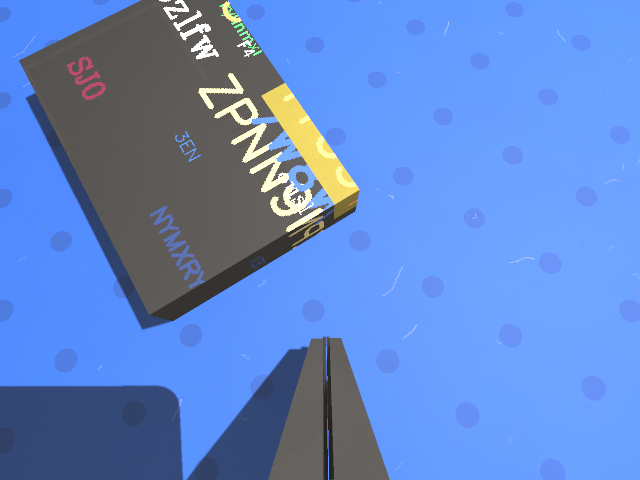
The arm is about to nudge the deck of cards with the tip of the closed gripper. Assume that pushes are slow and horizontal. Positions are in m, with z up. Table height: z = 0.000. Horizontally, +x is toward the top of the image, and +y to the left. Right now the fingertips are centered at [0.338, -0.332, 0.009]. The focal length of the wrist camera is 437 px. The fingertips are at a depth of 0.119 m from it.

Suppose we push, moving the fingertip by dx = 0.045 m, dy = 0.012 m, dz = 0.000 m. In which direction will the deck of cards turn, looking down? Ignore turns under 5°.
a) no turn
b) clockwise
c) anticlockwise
c

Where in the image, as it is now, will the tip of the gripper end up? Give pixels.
[287, 208]

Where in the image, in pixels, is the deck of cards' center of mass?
[190, 137]

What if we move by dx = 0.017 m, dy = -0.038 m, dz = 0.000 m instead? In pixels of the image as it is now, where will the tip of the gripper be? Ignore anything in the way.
[460, 302]

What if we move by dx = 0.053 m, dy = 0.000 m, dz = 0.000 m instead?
[325, 184]
